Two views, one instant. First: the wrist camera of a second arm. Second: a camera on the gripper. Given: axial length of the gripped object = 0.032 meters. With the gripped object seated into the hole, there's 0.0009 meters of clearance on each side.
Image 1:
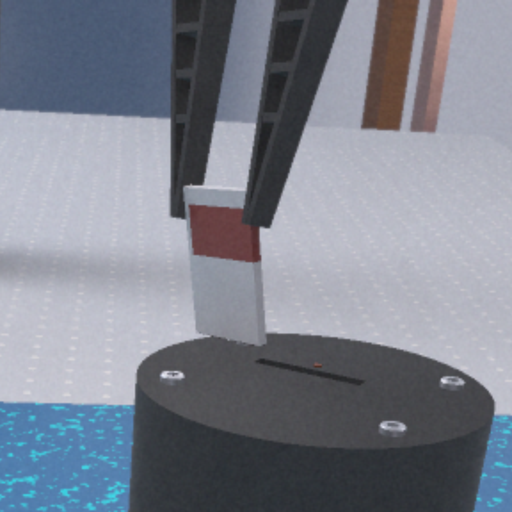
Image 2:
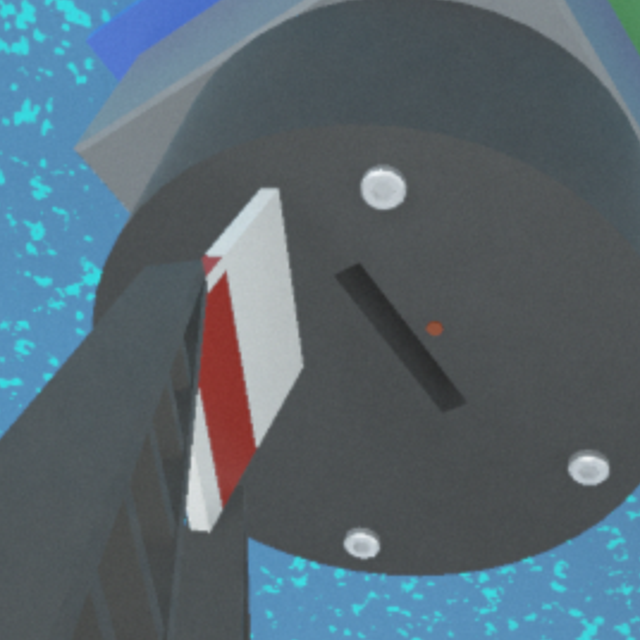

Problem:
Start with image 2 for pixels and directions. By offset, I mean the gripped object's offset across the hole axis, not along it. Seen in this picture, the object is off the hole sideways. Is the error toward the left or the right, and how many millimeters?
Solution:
Toward the left, 16.1 mm
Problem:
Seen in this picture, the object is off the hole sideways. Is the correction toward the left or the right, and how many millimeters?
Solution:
Toward the right, 16.1 mm
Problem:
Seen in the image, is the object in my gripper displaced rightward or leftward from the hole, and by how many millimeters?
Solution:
Leftward, 16.1 mm
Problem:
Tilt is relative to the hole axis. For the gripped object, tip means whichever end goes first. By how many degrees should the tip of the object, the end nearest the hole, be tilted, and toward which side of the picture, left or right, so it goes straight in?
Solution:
8° to the left
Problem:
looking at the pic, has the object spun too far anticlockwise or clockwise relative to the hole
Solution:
clockwise
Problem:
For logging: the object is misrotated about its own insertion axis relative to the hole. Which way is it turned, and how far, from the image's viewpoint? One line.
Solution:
clockwise 27 degrees
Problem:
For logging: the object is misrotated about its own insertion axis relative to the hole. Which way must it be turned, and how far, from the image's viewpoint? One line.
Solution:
counterclockwise 27 degrees
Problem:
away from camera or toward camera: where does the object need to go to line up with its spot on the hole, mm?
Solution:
away from camera, 9.1 mm
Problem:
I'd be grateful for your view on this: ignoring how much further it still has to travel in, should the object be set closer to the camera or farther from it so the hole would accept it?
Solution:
farther
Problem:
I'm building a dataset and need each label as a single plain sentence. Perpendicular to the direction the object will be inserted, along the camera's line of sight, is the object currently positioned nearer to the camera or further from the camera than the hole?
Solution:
It is positioned nearer to the camera.
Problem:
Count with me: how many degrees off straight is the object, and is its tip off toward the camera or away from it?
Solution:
6 degrees, away from the camera.
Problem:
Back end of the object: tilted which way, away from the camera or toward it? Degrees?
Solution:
Toward the camera, 6°
